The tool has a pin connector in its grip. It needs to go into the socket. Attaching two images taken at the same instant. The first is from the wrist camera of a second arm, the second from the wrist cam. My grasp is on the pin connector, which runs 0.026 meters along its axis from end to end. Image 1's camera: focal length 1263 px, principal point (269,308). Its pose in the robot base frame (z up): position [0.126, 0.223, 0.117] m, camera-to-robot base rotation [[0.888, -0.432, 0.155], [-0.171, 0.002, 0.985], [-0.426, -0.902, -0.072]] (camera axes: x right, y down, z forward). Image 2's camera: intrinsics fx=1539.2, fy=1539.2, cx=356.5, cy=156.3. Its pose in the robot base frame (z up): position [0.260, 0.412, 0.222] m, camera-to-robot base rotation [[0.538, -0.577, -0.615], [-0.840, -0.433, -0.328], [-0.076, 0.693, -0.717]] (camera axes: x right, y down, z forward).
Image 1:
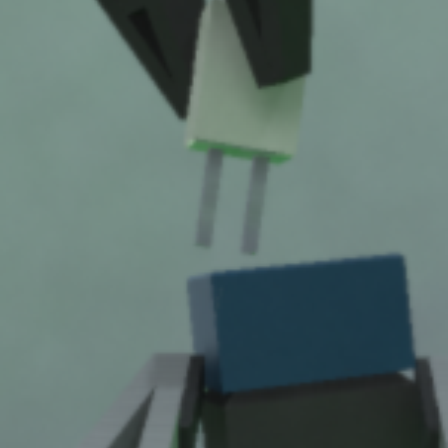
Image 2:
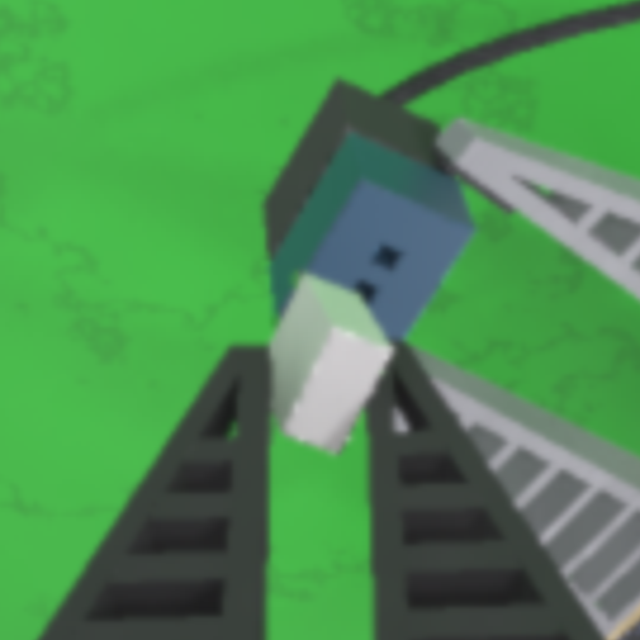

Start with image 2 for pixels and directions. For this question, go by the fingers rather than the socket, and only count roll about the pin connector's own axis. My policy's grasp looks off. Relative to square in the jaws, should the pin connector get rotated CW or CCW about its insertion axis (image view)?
CCW

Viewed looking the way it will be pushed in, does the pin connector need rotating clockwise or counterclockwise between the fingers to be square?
counterclockwise

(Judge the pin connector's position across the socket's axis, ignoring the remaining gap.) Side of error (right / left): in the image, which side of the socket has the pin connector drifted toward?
Left

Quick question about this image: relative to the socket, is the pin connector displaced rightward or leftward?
It's displaced leftward.

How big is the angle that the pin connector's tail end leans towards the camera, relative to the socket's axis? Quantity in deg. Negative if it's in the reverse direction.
11.7

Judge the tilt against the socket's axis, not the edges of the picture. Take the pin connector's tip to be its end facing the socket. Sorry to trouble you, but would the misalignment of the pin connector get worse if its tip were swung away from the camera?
Yes

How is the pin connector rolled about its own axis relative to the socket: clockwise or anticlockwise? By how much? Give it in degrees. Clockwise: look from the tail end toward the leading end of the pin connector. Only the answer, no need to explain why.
1.1° anticlockwise

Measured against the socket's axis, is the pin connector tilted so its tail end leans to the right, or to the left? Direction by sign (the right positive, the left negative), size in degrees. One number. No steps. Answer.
7.7
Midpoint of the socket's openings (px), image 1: (291,265)
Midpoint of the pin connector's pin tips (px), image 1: (225,249)
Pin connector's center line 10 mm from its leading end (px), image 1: (237,158)
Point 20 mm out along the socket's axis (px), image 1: (270,70)
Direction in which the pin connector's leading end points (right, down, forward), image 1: [-0.13, 0.99, -0.05]
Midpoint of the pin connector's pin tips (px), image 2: (289,297)
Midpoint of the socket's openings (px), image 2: (375,276)
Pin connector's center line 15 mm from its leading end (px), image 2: (315,348)
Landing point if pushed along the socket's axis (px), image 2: (287,284)
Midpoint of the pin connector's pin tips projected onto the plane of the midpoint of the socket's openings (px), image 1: (228,272)

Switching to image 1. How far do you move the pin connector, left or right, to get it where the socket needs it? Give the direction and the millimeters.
6.7 mm right

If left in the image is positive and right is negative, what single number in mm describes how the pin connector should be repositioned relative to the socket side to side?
-6.7 mm

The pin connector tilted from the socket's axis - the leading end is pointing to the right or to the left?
Left
